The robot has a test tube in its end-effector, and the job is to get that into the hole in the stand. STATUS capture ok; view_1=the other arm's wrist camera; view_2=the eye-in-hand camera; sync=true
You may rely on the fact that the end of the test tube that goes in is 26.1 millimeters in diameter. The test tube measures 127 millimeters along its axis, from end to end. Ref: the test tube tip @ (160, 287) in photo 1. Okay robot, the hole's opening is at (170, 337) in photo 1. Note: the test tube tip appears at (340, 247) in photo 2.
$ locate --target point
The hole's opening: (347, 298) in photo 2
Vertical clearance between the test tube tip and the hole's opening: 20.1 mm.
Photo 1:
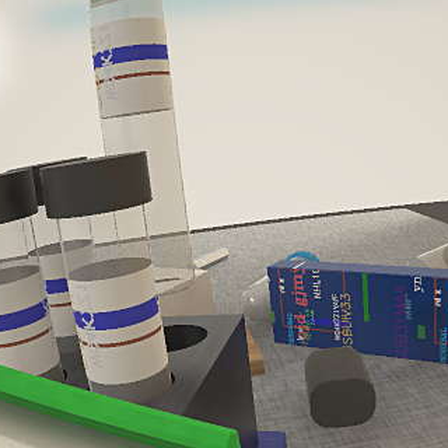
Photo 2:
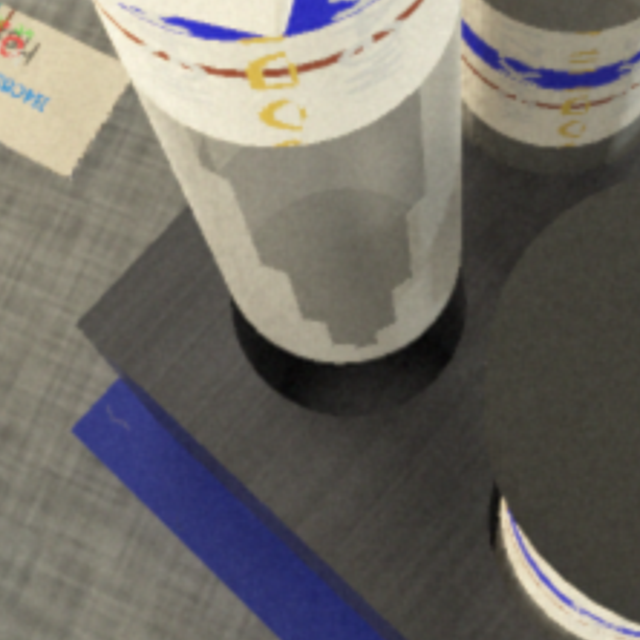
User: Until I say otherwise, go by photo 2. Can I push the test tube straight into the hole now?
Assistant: Yes. It's lined up and straight, so guide it straight in.

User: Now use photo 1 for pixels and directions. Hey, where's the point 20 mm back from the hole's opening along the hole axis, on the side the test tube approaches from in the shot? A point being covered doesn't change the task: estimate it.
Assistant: (162, 287)

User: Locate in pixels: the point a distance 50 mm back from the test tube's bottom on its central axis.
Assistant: (141, 150)

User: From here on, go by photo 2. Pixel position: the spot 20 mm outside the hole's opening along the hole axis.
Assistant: (335, 248)

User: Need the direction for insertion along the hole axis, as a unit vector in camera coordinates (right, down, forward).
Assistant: [0.17, 0.45, 0.87]

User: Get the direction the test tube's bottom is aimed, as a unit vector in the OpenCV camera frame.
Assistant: [0.17, 0.45, 0.87]

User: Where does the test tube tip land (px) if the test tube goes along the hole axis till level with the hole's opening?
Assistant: (351, 298)

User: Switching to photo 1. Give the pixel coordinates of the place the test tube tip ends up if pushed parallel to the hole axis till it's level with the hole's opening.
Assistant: (168, 338)
